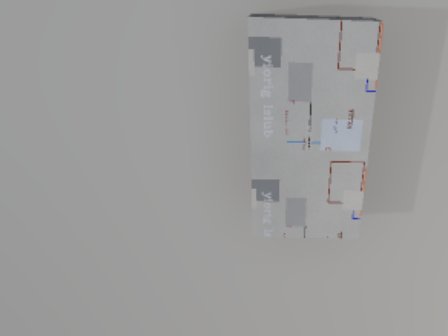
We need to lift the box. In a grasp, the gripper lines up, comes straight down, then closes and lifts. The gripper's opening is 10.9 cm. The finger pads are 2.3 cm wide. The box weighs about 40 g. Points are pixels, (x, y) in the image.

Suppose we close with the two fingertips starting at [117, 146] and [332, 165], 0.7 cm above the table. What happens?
A finger hits the box on the way in.
